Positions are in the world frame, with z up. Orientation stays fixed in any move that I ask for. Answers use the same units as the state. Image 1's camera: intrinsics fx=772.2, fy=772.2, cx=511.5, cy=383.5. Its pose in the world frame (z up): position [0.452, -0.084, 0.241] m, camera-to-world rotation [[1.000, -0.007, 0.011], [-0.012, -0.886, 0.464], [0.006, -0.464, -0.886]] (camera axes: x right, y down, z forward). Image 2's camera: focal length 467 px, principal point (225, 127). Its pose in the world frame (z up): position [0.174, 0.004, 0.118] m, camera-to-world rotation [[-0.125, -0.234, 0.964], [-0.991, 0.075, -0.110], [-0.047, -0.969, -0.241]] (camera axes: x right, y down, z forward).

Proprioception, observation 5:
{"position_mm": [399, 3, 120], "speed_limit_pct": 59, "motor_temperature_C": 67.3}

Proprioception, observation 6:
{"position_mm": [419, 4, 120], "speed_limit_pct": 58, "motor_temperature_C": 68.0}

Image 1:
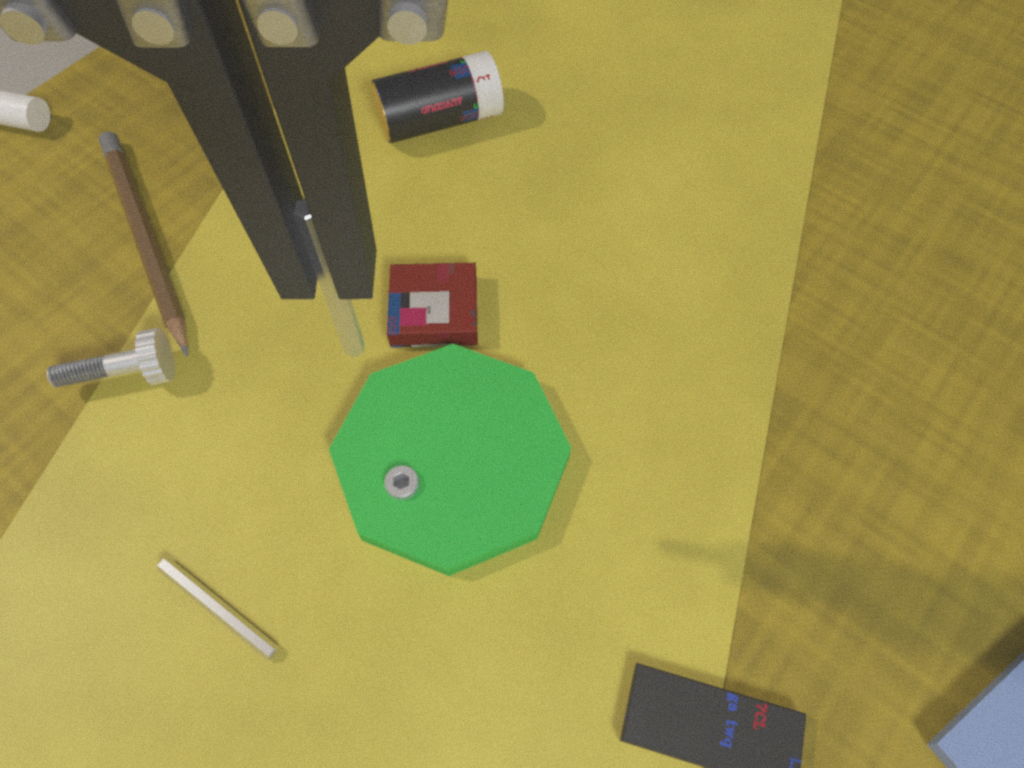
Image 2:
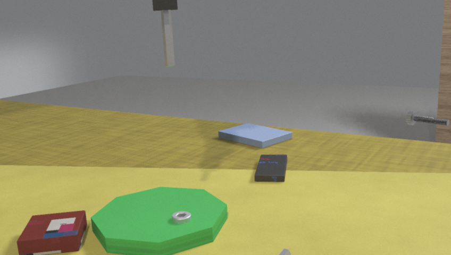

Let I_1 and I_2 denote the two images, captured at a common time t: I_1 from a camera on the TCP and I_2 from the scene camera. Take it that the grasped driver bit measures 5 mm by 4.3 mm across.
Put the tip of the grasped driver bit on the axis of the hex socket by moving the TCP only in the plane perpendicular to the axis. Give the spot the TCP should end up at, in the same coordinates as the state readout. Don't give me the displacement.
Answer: [419, 4, 120]
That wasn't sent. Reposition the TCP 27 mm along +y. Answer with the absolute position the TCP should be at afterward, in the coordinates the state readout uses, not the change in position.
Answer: [419, 31, 120]
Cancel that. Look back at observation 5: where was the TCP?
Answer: [399, 3, 120]
